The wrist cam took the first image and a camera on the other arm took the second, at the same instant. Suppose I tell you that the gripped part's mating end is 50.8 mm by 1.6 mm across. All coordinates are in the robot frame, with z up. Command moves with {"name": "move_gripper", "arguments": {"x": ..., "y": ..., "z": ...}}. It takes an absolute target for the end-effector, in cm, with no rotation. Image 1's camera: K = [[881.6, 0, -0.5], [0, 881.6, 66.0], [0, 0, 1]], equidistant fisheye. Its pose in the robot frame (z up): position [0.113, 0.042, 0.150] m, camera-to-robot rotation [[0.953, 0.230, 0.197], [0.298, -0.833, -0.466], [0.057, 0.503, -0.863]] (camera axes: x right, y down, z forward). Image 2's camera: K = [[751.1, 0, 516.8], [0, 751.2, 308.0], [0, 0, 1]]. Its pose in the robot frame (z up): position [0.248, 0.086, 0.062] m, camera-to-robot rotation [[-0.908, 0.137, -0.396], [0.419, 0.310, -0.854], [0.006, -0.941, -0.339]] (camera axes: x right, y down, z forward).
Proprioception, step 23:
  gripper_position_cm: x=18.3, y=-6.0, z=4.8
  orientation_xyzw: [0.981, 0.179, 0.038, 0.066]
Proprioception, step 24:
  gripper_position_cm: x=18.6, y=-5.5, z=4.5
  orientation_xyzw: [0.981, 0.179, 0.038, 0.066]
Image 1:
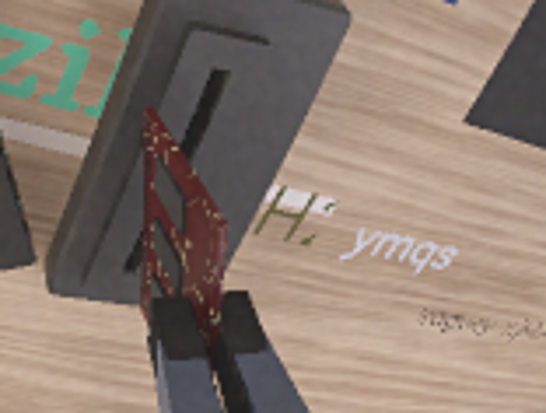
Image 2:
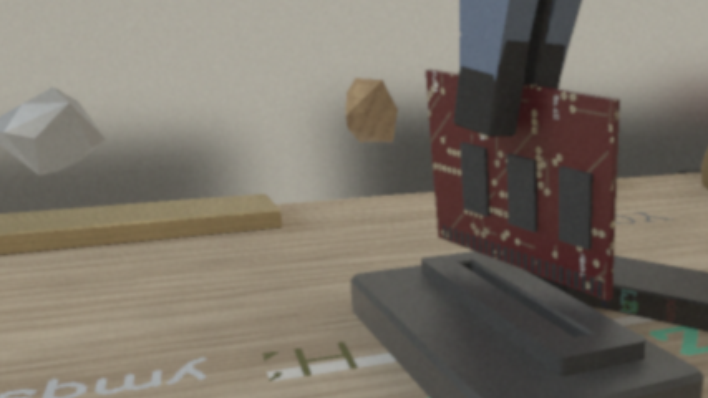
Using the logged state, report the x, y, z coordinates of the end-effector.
x=18.6, y=-5.5, z=4.5
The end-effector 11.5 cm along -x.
{"name": "move_gripper", "arguments": {"x": 7.1, "y": -5.5, "z": 4.5}}
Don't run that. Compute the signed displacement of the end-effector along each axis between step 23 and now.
x=0.3, y=0.5, z=-0.3
